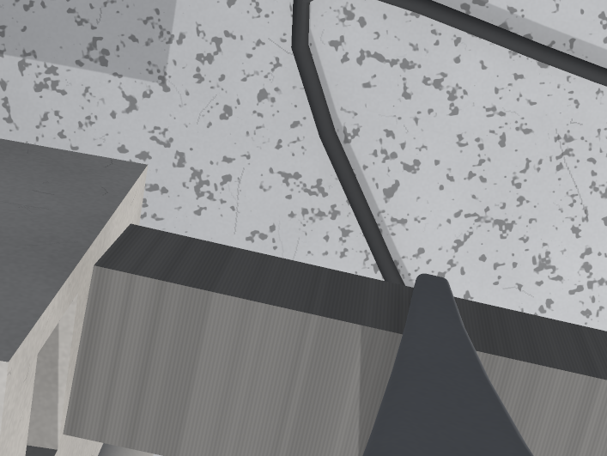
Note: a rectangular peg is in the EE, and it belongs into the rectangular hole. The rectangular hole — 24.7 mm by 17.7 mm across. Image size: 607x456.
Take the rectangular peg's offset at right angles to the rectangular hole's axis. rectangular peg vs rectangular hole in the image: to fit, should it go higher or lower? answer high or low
low

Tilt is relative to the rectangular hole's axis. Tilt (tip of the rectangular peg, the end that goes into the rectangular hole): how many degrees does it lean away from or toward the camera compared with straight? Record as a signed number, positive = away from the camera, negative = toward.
1.6°

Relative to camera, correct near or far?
Near

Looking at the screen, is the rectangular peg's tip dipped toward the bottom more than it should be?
No

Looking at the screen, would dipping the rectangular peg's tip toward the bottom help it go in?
Yes
